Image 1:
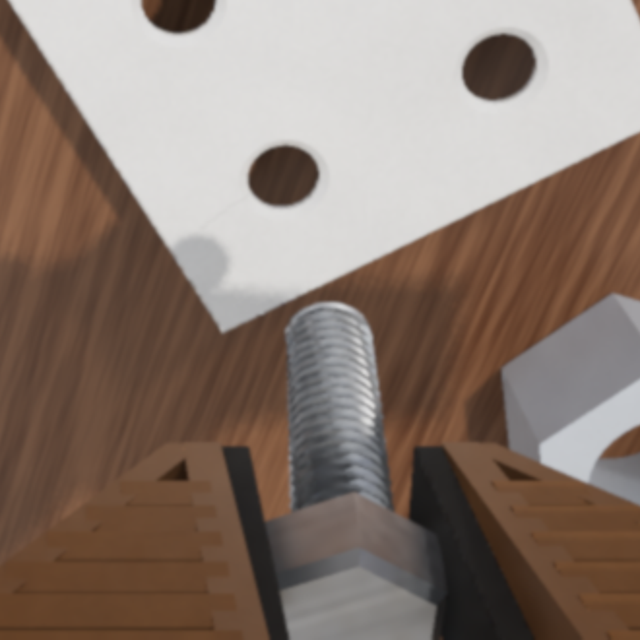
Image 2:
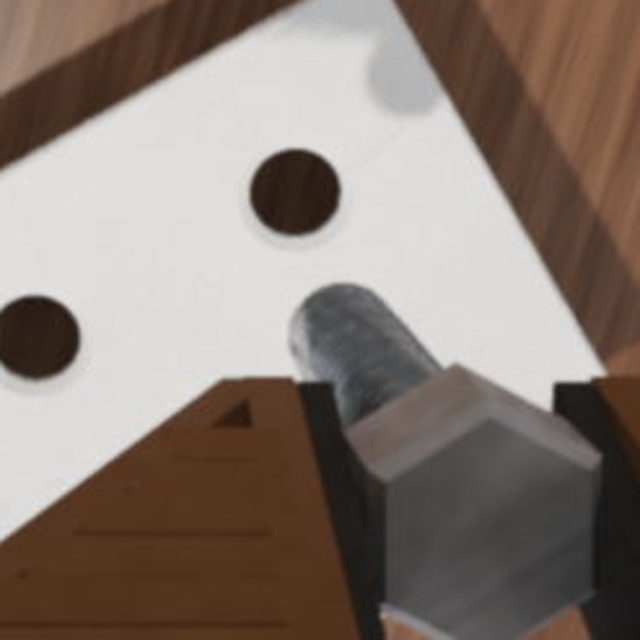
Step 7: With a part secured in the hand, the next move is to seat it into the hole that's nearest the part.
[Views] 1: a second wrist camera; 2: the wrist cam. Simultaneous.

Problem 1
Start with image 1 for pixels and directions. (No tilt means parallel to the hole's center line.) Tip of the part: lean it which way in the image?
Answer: Left

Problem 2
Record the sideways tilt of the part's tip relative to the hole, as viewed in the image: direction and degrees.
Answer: Right, 8°

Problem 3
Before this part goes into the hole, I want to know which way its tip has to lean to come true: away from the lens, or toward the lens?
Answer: Away from the lens
